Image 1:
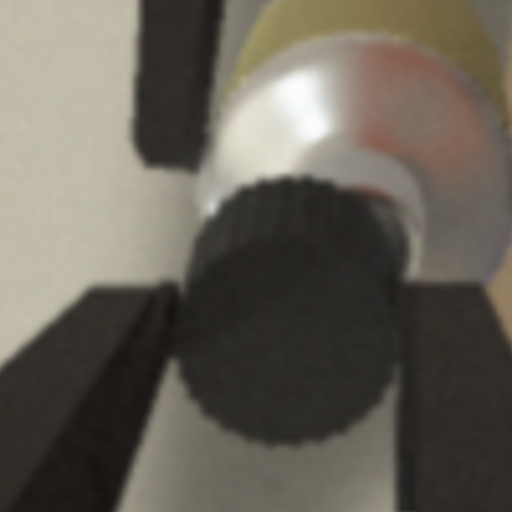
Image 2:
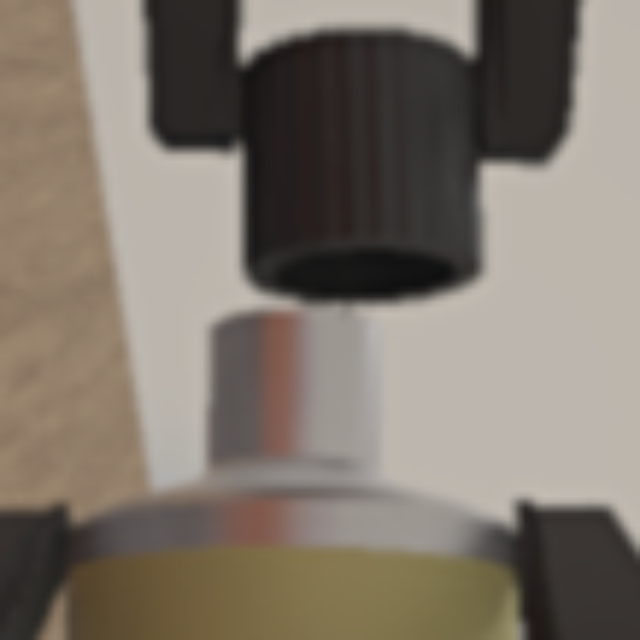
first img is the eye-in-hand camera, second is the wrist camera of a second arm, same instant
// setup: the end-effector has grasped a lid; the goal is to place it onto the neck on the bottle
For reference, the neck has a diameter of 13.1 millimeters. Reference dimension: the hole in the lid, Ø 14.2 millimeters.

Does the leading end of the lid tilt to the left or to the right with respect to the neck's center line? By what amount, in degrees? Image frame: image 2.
right, 2.0°
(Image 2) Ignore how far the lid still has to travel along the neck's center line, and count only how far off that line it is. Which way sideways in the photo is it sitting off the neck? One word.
right
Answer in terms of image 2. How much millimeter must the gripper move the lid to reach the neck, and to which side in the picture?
5 mm to the left
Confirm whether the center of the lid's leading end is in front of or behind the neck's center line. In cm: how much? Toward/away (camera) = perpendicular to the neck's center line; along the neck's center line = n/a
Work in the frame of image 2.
behind, 0.1 cm
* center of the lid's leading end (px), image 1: (293, 271)
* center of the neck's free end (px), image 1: (352, 252)
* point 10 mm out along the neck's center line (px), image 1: (348, 293)
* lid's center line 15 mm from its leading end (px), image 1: (286, 338)
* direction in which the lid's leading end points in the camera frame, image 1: [-0.04, -0.32, 0.95]
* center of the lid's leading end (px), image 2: (364, 275)
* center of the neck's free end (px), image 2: (296, 329)
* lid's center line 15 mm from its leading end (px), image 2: (357, 88)
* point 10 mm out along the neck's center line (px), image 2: (297, 202)
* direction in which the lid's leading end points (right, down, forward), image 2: [0.04, 0.98, -0.21]
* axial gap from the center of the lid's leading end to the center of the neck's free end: 0.4 cm
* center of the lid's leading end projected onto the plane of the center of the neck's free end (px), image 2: (364, 332)
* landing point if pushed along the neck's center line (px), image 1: (297, 254)
